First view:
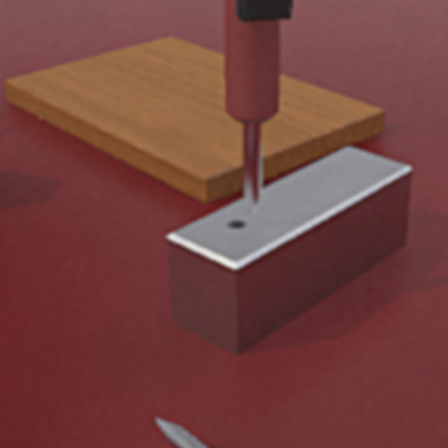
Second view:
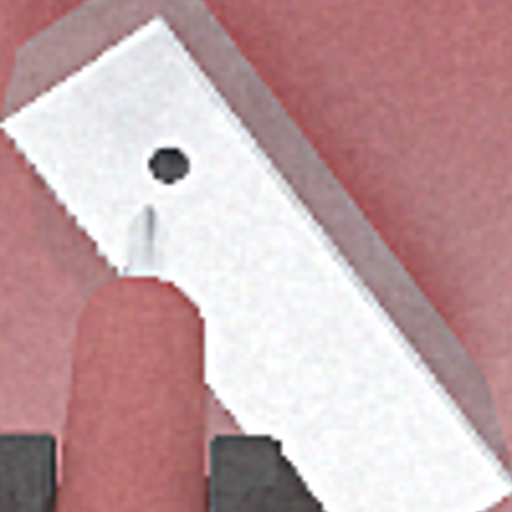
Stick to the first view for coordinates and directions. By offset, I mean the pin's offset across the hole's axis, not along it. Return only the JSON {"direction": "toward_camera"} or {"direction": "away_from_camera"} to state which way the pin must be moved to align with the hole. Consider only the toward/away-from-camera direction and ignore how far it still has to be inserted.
{"direction": "away_from_camera"}
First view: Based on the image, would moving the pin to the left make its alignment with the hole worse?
No
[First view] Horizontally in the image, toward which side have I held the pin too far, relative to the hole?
The right.
